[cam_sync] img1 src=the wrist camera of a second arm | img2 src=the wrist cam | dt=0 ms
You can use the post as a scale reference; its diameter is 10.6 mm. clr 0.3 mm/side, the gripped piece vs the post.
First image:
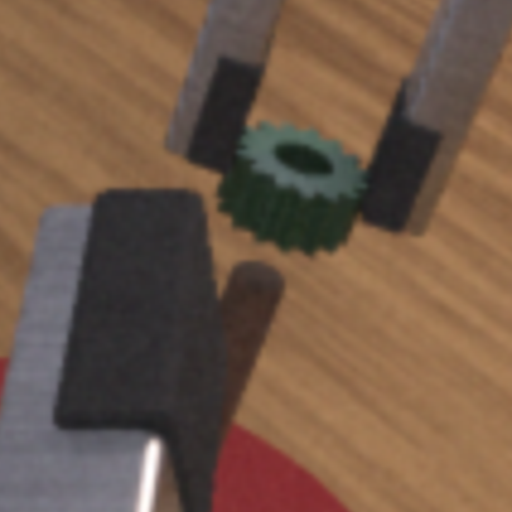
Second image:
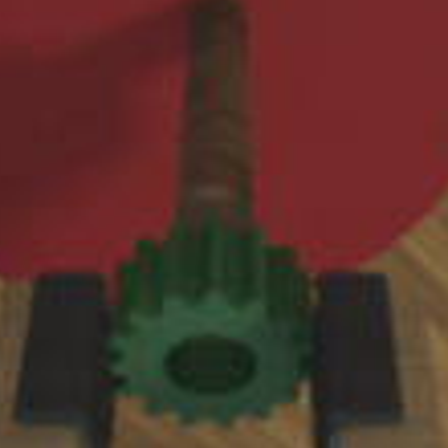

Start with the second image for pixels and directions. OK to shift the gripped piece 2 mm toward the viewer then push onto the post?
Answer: No. Tilt the gripped piece's tail end 5.7° toward the viewer, pivoting on its leading end. Then make that move, and guide it straight on.
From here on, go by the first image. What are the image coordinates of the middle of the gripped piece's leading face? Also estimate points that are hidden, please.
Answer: (282, 216)
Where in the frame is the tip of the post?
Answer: (261, 271)
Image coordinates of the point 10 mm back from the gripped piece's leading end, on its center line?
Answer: (299, 170)
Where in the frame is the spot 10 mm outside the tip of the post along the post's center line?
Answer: (278, 225)
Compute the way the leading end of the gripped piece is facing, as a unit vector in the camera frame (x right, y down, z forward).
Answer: [-0.36, 0.80, 0.49]
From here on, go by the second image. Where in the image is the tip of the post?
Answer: (214, 221)
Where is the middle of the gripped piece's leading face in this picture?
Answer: (212, 291)
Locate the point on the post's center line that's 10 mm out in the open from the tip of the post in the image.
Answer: (213, 268)
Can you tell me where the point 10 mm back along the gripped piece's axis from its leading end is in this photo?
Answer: (210, 350)
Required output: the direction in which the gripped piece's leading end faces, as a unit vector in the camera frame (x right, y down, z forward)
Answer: [0.00, -0.74, 0.67]
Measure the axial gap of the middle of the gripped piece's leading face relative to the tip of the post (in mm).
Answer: 13 mm
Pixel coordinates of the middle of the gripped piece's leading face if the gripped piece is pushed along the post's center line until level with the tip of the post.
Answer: (213, 230)
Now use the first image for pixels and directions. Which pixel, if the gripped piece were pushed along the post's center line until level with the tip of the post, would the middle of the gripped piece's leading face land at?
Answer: (259, 274)
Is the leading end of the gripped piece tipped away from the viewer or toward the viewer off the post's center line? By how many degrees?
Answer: away, 5.7°
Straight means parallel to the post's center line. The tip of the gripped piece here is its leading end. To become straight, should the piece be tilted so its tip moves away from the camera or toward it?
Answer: It should be tilted so its tip moves toward the camera.
